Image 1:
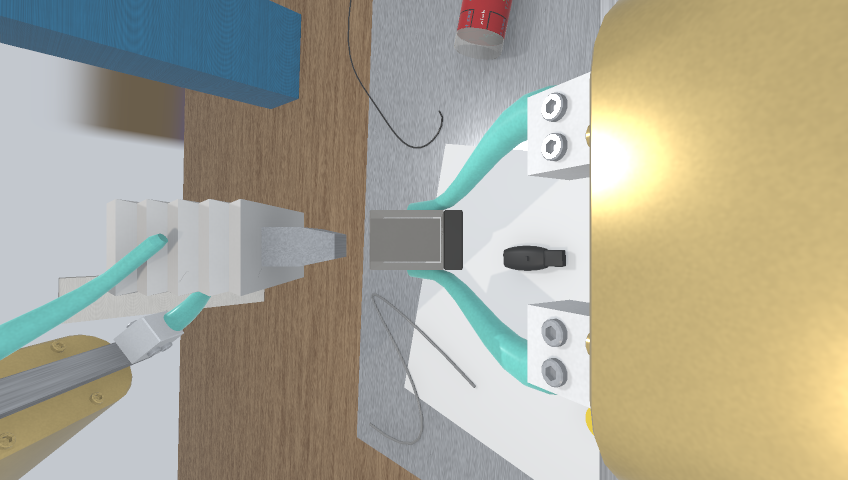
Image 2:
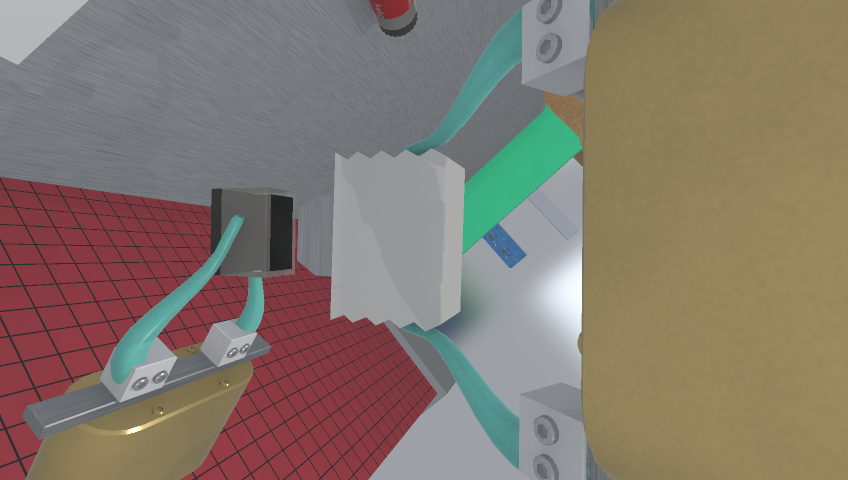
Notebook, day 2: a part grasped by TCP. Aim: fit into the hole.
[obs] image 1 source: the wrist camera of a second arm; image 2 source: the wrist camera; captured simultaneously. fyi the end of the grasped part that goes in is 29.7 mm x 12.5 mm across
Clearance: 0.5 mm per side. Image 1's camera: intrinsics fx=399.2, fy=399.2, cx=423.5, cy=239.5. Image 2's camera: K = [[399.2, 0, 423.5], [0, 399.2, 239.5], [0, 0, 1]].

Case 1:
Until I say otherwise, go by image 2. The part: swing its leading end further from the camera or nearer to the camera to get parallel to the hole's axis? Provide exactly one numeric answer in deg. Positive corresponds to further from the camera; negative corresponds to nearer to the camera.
0
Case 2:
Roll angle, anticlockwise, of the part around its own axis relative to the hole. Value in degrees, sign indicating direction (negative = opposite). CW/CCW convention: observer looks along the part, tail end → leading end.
0
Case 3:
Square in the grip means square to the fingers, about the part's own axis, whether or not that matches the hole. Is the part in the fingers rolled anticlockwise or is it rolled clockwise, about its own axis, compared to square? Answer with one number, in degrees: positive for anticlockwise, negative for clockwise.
0
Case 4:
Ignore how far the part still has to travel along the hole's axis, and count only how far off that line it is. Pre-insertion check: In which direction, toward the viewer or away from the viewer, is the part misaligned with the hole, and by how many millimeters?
Toward the viewer, 2.1 mm
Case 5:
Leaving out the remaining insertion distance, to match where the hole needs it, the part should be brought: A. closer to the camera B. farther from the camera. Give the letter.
B
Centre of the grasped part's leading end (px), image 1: (340, 245)
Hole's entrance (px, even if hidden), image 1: (377, 239)
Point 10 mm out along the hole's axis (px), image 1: (348, 239)
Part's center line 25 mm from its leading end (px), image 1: (269, 245)
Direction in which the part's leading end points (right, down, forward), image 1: [1.00, 0.00, -0.01]
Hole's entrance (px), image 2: (281, 233)
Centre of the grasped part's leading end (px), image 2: (304, 234)
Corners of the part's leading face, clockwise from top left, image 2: (298, 209), (311, 210), (310, 259), (297, 260)
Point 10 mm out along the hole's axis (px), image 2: (302, 233)
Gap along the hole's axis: 12.8 mm
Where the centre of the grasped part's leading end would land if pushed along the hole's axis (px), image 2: (278, 234)
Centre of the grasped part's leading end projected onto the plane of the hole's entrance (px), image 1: (376, 245)
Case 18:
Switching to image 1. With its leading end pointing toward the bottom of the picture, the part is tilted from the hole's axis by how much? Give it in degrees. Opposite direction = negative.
0
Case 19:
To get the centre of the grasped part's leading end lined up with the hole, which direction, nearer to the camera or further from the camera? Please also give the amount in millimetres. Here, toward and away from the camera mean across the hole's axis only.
0.6 mm further
